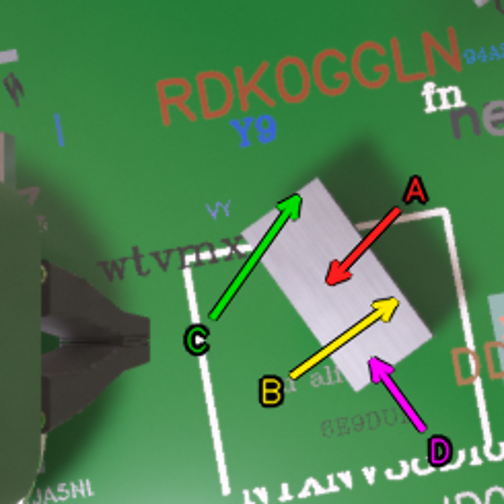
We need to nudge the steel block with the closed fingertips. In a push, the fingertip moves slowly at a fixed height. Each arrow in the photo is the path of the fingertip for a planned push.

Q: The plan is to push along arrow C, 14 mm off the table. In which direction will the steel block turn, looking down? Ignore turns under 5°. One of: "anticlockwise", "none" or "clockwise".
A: clockwise
